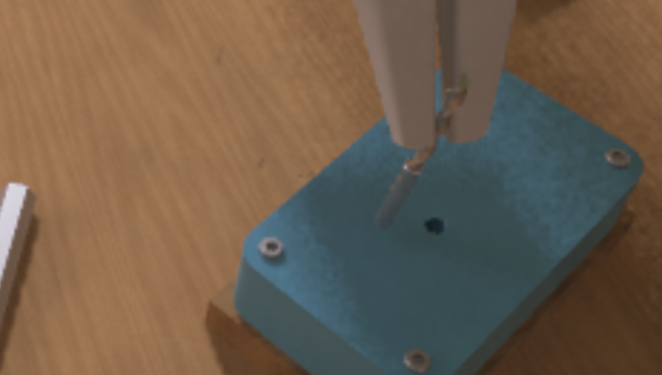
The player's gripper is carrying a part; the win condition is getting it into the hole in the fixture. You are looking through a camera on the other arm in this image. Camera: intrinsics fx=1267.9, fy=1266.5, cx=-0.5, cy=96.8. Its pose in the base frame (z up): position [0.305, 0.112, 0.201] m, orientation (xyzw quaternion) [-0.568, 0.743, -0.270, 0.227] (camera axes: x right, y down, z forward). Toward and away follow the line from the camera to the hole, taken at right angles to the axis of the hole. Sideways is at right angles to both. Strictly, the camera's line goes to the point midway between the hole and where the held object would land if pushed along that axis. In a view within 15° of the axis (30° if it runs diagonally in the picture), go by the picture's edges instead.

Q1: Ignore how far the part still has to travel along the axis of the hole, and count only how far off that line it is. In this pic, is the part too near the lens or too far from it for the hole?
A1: Too near

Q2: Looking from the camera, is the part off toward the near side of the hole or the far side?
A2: Near side

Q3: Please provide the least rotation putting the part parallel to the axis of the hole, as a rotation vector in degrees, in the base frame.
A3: [1, 10, 0]

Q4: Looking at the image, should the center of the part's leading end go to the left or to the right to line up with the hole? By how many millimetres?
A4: 9.4 mm right

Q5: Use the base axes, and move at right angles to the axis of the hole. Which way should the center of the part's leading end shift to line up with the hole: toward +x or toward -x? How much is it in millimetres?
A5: 2.3 mm -x

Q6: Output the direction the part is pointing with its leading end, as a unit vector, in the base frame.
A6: [0.17, -0.02, -0.98]

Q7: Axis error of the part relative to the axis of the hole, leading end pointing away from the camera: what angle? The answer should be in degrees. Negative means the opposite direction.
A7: 8

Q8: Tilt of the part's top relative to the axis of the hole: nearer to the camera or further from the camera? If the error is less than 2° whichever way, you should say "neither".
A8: Nearer

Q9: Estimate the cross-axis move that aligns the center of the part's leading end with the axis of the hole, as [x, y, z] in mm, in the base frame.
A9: [-2.3, -10.5, 0.0]

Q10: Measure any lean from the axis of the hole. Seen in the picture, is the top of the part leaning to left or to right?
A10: right

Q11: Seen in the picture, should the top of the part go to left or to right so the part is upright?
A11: left
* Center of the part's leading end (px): (382, 221)
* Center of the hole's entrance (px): (435, 225)
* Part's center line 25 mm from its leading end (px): (417, 159)
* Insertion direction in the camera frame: [0.03, 0.66, 0.75]
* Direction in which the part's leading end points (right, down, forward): [0.01, 0.52, 0.86]
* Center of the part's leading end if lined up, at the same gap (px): (438, 219)
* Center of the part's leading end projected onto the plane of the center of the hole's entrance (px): (380, 227)
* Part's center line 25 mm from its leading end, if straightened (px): (410, 139)
